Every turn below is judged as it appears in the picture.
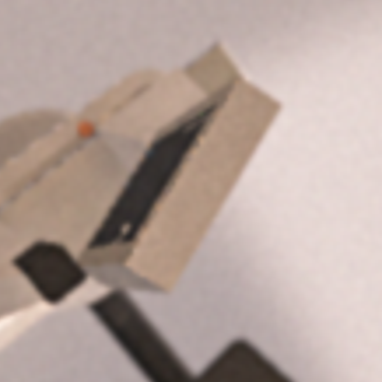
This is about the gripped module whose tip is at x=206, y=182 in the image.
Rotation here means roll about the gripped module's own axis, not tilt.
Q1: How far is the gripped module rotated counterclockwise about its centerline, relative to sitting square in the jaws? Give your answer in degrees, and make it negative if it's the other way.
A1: 19.8
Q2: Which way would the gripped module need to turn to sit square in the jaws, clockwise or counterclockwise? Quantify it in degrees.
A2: clockwise, 19.8°
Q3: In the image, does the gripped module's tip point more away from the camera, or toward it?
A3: toward
